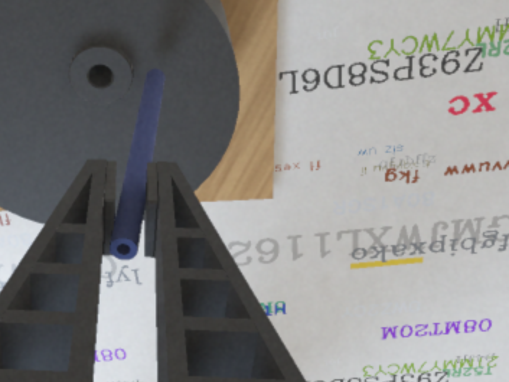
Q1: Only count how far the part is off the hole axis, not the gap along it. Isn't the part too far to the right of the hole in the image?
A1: Yes

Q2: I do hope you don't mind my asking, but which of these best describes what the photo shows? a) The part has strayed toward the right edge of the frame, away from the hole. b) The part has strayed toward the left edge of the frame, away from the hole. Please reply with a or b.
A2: a

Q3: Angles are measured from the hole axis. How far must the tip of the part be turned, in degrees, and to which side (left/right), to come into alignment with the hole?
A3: 4 degrees, left

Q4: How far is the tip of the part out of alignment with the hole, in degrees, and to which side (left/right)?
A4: 4 degrees, right

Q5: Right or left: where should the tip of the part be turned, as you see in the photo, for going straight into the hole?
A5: left

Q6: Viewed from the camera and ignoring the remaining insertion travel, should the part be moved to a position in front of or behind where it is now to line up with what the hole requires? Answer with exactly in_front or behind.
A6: behind

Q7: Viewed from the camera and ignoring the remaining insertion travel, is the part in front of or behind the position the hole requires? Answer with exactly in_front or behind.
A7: in_front
